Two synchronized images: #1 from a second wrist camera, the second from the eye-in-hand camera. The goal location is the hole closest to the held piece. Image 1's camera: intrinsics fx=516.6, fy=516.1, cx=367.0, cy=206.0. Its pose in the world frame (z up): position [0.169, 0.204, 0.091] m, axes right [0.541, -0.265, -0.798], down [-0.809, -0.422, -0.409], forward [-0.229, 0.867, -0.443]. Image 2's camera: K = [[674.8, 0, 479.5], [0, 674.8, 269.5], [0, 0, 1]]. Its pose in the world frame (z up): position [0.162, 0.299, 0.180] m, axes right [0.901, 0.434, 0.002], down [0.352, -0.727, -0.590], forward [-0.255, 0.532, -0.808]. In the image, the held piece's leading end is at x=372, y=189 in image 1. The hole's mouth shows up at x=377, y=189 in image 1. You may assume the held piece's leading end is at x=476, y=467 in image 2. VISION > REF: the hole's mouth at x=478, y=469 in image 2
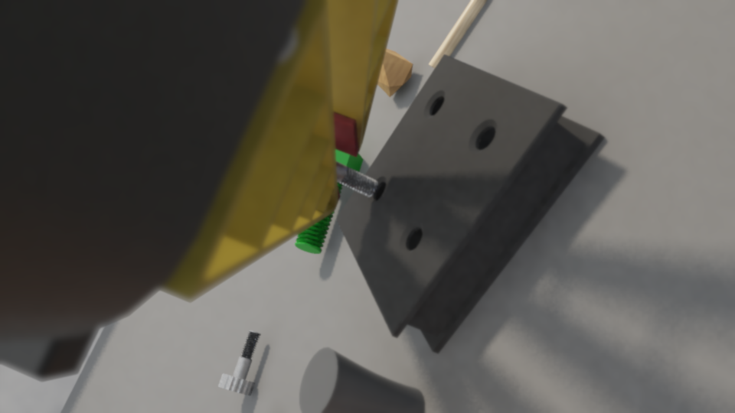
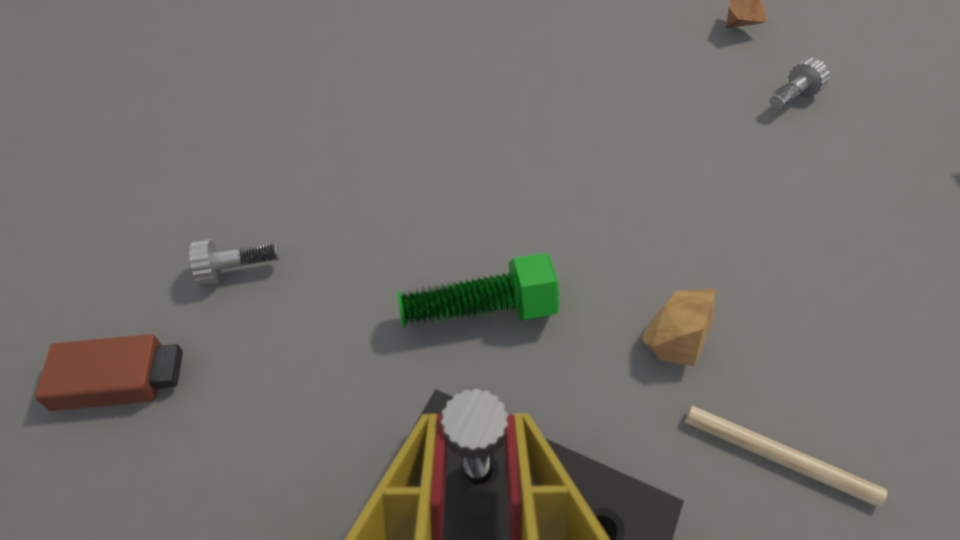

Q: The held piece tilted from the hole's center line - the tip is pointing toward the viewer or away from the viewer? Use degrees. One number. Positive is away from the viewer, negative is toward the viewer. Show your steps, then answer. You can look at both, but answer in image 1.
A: If it were straight, the held piece would be seen about 64° from end-on
It's seen about 68° from end-on
Its tail end leans 68 - 64 = 4° away from the viewer, so its tip points toward the viewer
Answer: -4
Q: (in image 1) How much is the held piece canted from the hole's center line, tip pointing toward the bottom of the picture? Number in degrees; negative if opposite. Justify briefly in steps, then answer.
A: Tip at x=372, y=189
10 mm back along its center line: x=346, y=176
If it were straight, that would be at x=347, y=175
The difference has a component of 1.0 px toward the bottom of the picture
At about 3.15 px/mm, that's 1.0 / 3.15 = 0.3 mm
Its tail end leans asin(0.3 / 10) = 2° that way, so its tip points toward the top of the picture
Answer: -2
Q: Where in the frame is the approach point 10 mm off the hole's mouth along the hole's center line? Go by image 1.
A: x=352, y=176
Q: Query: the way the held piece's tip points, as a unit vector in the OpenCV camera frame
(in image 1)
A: [0.83, 0.39, 0.38]
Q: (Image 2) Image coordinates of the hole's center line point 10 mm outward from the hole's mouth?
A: x=478, y=454
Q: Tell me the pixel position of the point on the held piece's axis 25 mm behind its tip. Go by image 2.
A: x=474, y=418
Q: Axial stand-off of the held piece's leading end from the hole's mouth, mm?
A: 1.5 mm
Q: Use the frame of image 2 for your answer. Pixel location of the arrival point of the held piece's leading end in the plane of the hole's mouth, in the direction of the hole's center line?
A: x=476, y=469
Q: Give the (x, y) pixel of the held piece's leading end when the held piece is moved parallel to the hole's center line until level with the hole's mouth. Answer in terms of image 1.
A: x=376, y=191
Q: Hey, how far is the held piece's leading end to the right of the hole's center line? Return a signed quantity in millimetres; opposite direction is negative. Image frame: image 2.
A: -0.4
